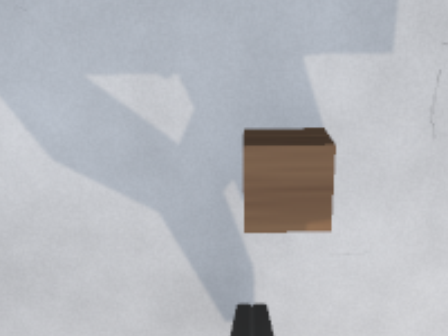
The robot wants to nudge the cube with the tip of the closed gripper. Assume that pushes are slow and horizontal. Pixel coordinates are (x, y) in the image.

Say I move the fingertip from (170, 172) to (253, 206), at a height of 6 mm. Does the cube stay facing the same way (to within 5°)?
No

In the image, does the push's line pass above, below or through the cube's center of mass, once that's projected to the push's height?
Below it

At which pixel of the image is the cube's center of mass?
(285, 178)

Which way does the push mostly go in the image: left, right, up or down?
right
